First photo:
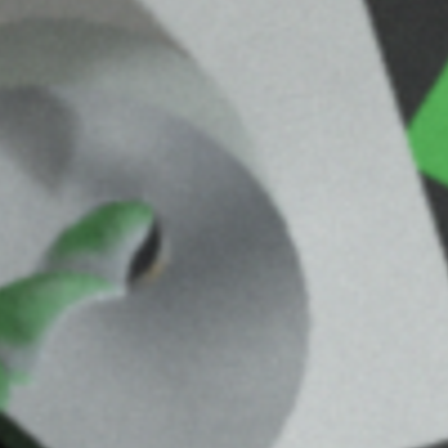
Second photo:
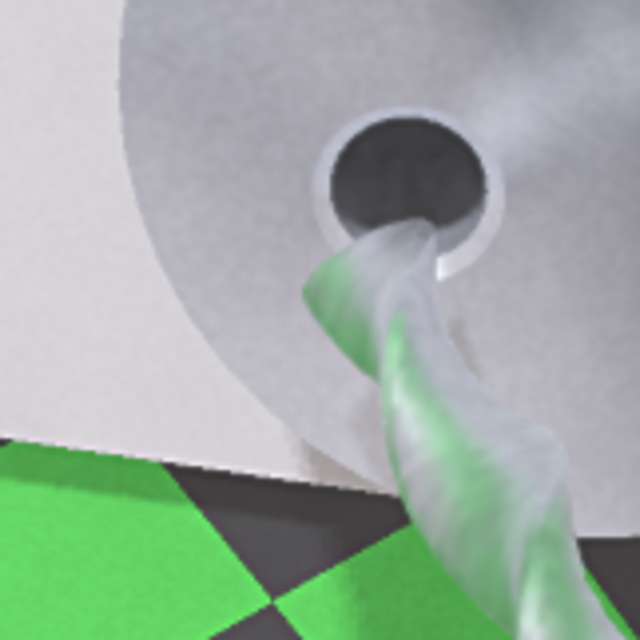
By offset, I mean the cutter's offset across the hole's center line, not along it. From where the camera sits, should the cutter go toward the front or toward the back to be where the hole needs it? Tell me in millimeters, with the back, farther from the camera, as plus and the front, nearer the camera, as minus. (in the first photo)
+3.3 mm
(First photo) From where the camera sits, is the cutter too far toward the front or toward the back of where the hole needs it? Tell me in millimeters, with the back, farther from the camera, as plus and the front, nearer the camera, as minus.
-3.3 mm
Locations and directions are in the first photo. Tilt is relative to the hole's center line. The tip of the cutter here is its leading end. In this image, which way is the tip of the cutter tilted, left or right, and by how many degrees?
Right, 20.9 degrees
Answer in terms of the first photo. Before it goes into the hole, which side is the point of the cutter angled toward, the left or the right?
It's angled toward the right.
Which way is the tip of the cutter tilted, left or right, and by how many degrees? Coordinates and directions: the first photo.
Right, 20.9 degrees
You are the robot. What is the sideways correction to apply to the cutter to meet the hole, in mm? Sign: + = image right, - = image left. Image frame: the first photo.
-1.0 mm
